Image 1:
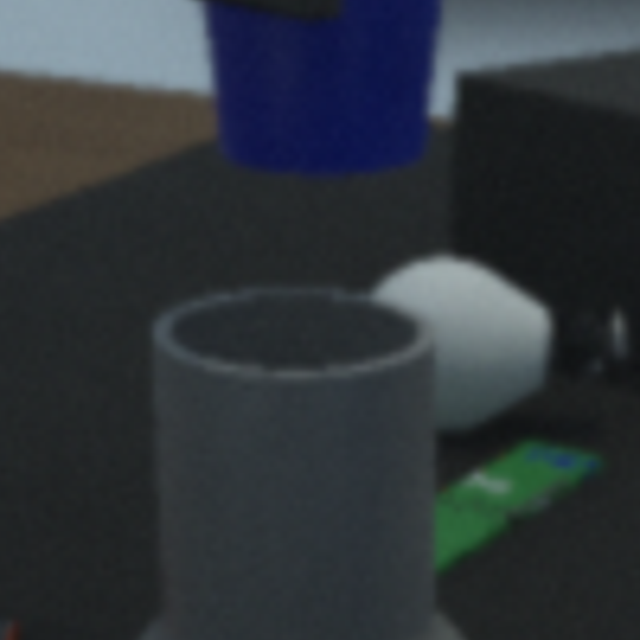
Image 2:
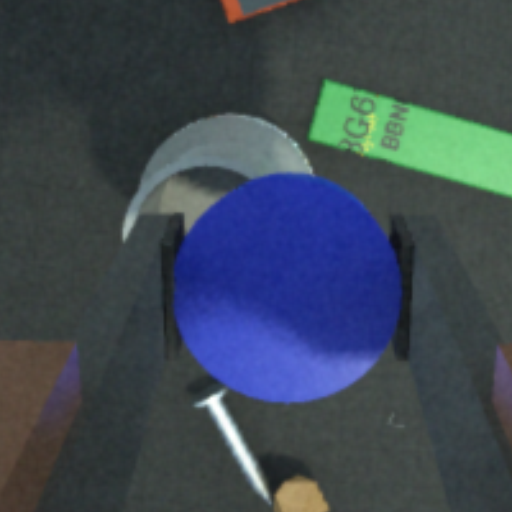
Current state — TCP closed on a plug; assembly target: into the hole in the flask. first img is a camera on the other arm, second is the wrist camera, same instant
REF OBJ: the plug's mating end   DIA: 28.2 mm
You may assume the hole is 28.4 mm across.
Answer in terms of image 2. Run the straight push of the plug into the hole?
No. Move the plug 15.9 mm left and 2.4 mm down in the image. Then slide it straight in.
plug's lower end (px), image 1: (323, 149)
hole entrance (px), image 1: (294, 330)
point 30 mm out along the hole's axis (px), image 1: (293, 68)
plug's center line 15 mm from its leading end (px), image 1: (322, 25)
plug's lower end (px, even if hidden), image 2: (293, 247)
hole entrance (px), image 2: (208, 242)
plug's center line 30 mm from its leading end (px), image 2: (287, 287)
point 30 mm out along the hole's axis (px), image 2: (188, 277)
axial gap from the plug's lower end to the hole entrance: 17.4 mm
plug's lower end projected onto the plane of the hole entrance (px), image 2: (294, 229)
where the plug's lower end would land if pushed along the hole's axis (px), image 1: (323, 290)
